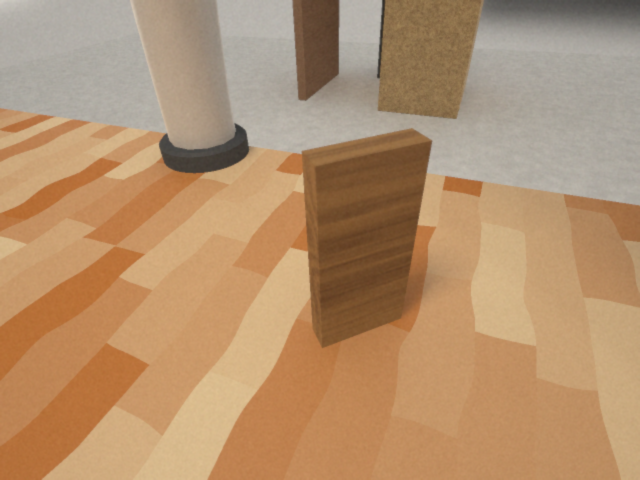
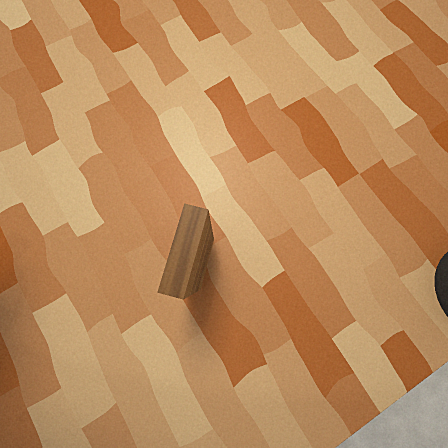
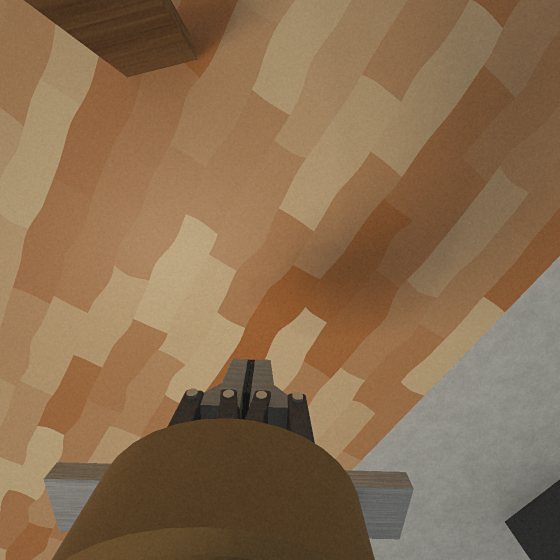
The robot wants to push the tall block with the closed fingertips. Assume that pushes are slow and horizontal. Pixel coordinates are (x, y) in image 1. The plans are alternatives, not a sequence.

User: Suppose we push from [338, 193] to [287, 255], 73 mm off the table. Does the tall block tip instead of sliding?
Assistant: Yes

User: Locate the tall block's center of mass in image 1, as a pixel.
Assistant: [361, 251]

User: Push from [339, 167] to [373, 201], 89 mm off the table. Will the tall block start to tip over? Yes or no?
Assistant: Yes
